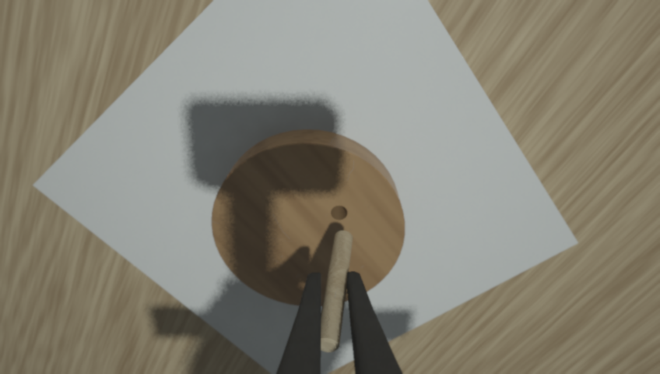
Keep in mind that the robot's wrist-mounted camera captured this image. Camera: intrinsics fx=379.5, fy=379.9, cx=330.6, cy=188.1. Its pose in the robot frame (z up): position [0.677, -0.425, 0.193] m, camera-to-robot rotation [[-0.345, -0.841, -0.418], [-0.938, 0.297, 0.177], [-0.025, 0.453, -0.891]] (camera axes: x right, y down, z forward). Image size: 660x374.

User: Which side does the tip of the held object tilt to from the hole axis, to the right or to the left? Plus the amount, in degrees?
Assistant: 6 degrees right
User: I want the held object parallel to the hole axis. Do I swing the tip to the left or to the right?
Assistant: Left
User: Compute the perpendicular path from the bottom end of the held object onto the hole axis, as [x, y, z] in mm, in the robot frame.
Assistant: [0.0, 1.8, 0.0]
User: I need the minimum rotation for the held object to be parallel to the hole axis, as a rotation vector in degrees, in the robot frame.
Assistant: [10, 8, 0]
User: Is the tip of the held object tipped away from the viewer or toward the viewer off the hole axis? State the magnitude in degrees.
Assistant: 11 degrees toward
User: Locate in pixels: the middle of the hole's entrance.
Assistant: [339, 212]
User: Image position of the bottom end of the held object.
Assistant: [344, 235]
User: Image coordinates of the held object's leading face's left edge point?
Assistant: [337, 235]
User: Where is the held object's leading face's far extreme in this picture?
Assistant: [344, 240]
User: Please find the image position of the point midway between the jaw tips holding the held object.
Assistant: [333, 279]
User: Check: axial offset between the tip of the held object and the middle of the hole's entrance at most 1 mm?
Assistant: No
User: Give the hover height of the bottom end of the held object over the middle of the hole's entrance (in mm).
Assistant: 16.0
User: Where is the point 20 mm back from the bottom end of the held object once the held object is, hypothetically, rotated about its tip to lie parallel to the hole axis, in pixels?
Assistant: [344, 275]
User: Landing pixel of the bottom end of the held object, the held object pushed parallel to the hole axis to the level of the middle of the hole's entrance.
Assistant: [343, 211]
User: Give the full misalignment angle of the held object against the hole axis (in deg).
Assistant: 12
